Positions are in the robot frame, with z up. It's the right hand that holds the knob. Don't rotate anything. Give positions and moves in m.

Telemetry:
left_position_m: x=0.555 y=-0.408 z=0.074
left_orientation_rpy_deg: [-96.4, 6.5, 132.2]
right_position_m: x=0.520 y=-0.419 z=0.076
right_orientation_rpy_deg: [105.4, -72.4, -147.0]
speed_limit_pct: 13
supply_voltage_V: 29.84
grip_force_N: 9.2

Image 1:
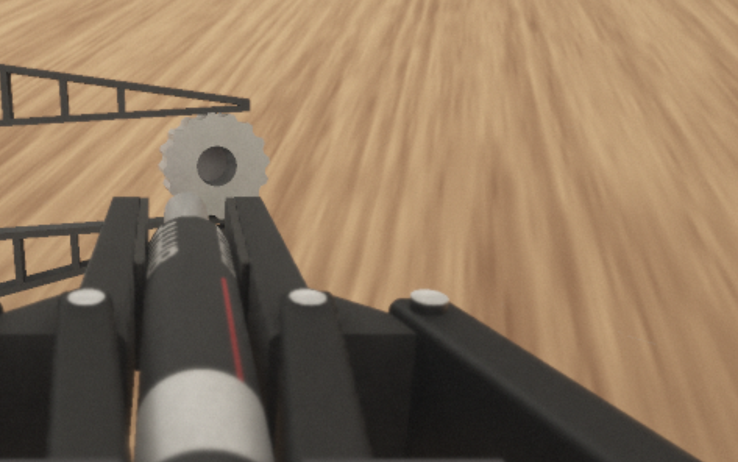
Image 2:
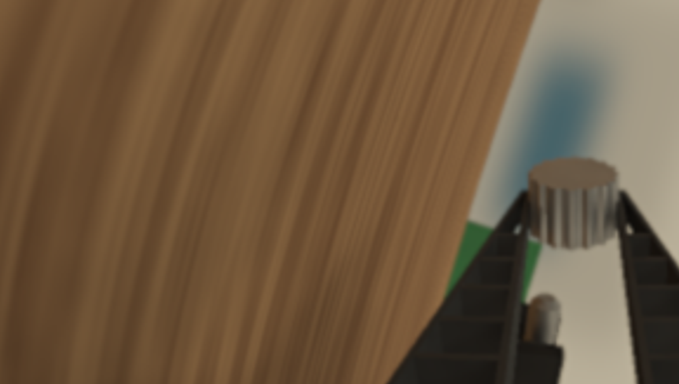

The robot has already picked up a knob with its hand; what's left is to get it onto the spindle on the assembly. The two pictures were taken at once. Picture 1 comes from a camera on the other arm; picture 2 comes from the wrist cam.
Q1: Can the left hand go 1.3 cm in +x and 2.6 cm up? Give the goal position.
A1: x=0.568 y=-0.408 z=0.100
